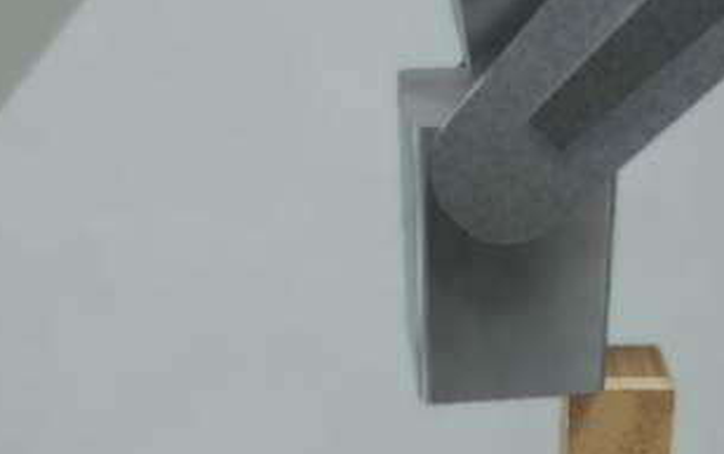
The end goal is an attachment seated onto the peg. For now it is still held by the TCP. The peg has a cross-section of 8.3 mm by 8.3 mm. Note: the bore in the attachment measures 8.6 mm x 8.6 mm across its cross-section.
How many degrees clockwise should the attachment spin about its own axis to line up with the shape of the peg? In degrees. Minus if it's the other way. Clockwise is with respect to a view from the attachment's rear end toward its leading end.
7.2

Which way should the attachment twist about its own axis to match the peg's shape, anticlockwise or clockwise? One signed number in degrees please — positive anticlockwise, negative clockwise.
-7.2

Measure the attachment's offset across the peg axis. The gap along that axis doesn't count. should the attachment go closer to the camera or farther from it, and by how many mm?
farther from the camera, 2 mm

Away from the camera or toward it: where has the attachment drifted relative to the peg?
Toward it

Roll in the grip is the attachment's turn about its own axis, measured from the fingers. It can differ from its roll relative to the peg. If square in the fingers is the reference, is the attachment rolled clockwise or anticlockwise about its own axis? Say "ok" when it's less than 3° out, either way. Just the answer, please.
anticlockwise

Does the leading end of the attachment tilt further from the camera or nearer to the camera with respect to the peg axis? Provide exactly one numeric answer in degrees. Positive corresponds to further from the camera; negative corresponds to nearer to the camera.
5.5

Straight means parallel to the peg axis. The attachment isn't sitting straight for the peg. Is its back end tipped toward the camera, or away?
Toward

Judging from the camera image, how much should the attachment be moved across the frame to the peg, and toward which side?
9 mm toward the right

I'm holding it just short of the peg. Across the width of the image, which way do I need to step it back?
To the right.

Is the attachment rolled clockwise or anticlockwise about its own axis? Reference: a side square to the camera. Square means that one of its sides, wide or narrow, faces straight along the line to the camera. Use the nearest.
anticlockwise
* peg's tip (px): (617, 360)
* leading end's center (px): (500, 357)
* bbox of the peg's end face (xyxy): [571, 344, 665, 377]
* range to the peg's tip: 9.7 cm
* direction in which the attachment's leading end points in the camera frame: [0.00, 0.85, 0.52]

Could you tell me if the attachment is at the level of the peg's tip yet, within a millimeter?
yes
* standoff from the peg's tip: 1 mm
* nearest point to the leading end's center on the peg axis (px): (618, 350)
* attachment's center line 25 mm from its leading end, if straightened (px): (504, 30)
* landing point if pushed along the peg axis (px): (500, 367)
